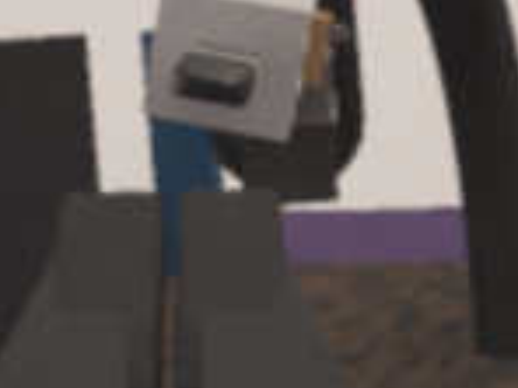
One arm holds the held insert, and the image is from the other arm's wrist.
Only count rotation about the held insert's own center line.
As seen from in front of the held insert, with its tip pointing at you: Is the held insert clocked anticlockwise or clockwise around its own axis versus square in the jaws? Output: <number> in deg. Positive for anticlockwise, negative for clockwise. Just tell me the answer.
-15
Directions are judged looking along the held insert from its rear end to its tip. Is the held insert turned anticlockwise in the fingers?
Yes
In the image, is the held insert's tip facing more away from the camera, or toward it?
Toward
